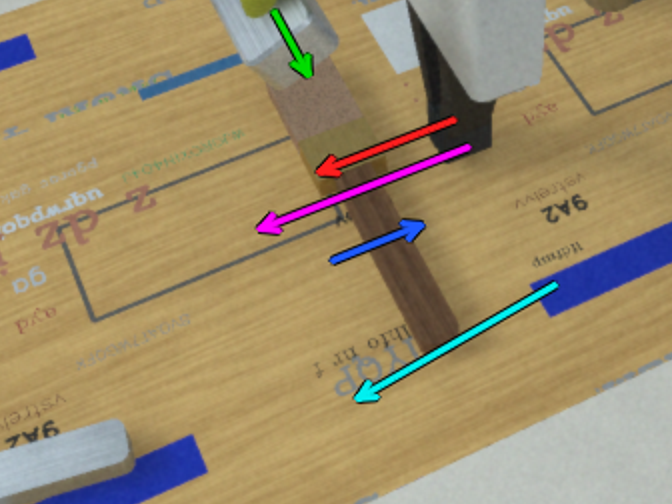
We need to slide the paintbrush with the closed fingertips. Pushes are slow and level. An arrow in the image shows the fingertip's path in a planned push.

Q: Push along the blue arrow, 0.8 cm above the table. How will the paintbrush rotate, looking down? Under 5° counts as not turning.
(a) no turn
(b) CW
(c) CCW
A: c

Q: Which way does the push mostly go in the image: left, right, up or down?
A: right

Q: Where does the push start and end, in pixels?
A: From (333, 260) to (420, 225)
